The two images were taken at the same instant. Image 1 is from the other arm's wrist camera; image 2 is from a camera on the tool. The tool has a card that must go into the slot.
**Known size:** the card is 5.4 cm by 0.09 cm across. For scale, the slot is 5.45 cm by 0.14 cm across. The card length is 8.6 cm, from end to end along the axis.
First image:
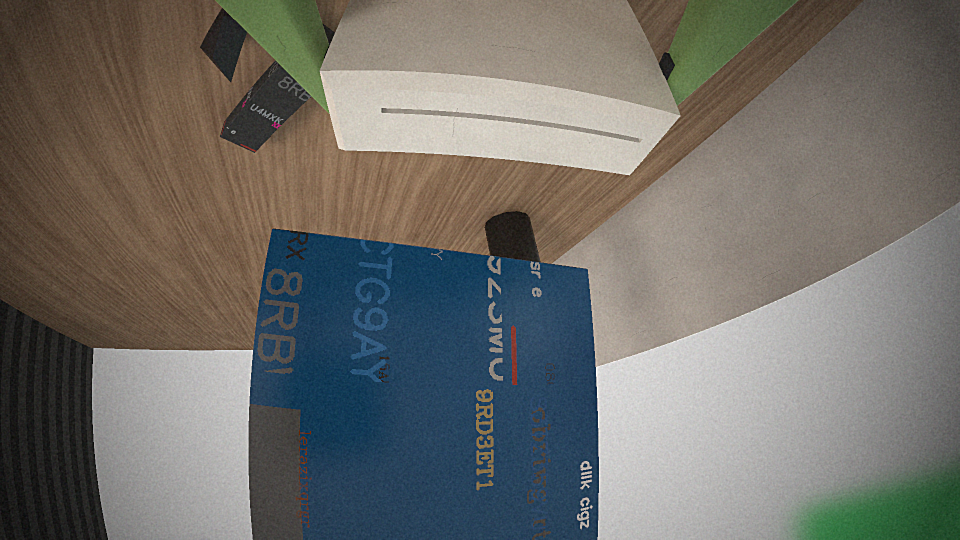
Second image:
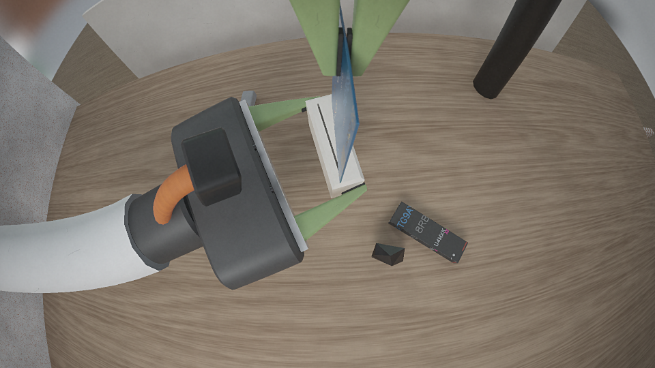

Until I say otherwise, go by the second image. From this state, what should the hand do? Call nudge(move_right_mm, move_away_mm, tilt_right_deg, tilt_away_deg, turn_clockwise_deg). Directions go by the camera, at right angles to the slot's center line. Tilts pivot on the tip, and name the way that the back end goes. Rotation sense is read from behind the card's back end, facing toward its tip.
nudge(-5.5, 12.8, 0, 0, -12)
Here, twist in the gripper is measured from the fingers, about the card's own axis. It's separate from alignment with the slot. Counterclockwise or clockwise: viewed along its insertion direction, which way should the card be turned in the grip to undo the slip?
It should be turned clockwise in the grip.
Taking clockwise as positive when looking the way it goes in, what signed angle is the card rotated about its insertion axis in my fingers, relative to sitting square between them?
-5°
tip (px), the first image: (444, 250)
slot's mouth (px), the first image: (521, 121)
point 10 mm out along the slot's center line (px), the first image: (525, 161)
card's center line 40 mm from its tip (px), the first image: (442, 513)
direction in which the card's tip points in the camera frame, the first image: [-0.01, -0.94, 0.33]
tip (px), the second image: (336, 139)
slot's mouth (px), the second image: (327, 135)
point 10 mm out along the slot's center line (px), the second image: (328, 130)
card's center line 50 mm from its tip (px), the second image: (340, 99)
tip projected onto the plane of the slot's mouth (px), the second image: (334, 152)
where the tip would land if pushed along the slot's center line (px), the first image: (449, 116)
